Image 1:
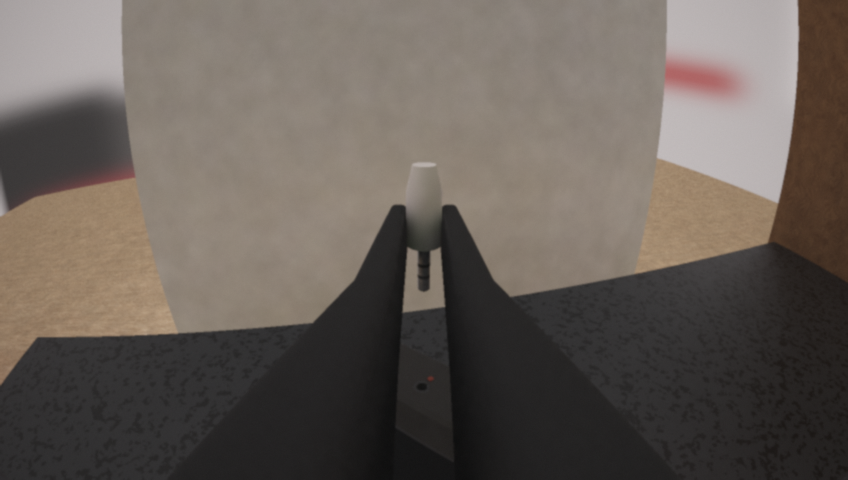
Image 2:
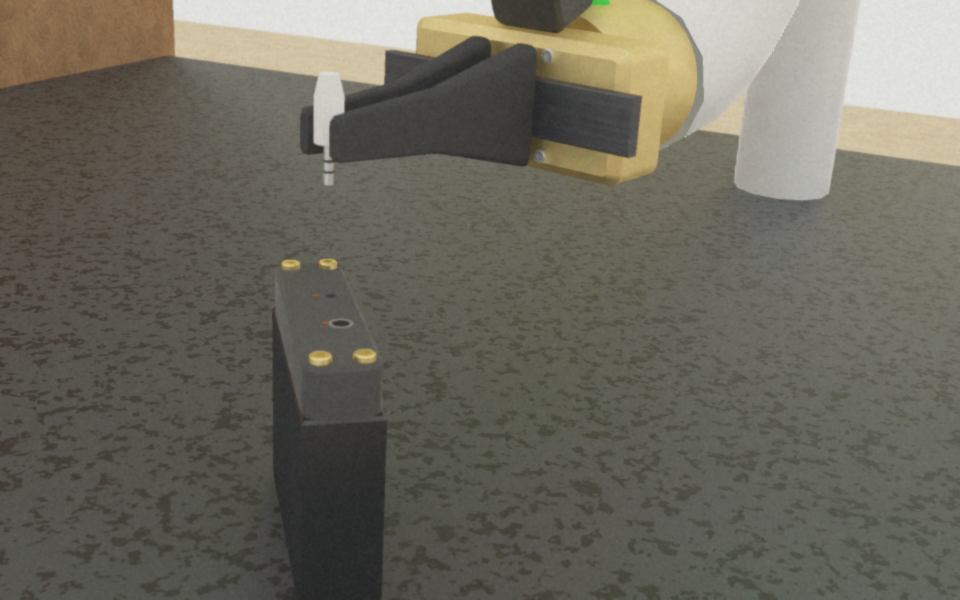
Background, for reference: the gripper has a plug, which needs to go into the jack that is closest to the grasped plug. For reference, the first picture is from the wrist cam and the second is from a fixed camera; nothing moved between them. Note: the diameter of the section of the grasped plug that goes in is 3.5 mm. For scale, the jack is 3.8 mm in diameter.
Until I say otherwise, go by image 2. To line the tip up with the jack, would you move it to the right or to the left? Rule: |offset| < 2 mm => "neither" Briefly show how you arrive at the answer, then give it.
Tip at (328, 185), jack at (330, 296)
Gap along the axis ≈ 37.7 mm
Pushed straight in, it lands at (327, 296)
Its miss has a component of 3.0 px to the left
Scale that way ≈ 3.06 px/mm
Offset = 3.0 / 3.06 = 1.0 mm
Answer: neither
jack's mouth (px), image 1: (422, 386)
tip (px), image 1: (423, 289)
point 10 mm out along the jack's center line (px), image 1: (421, 365)
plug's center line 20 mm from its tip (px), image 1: (424, 223)
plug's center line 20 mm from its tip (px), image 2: (329, 123)
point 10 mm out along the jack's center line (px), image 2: (330, 267)
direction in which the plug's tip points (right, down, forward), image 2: [-0.05, 0.93, 0.35]
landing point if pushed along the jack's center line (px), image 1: (423, 385)
